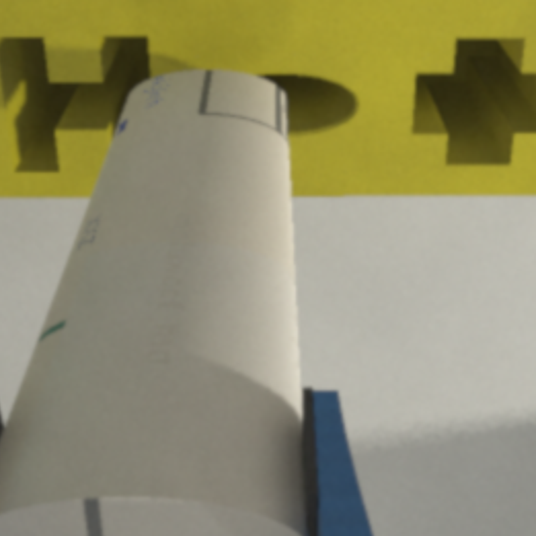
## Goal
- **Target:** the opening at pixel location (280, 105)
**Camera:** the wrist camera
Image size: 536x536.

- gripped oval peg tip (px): (206, 101)
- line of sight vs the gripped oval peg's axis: 25°
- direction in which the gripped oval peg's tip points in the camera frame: [0.01, -0.38, 0.92]
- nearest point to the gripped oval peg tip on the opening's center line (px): (280, 121)
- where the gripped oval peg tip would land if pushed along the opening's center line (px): (209, 85)

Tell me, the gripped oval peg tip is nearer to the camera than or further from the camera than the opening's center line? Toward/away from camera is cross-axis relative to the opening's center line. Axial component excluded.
nearer

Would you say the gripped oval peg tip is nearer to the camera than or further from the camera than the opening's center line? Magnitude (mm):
nearer, 4.2 mm

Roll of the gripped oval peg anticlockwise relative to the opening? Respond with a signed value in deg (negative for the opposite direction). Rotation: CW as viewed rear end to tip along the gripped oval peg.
0

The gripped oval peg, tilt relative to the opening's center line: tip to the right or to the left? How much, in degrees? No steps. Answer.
0°

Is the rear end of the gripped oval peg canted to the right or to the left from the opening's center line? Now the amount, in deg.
0°

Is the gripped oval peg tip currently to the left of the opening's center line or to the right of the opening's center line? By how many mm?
left, 17.9 mm

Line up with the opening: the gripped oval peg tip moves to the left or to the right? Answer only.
right

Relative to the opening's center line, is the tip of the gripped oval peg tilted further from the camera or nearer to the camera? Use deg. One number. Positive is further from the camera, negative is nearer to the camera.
0
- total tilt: 0°
